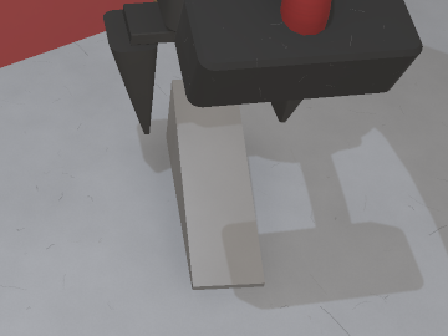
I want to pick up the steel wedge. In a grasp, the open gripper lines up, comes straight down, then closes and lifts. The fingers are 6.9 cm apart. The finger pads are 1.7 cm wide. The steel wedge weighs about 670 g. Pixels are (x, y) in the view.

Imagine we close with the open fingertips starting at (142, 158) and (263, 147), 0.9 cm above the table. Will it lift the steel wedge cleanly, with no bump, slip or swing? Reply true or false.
true
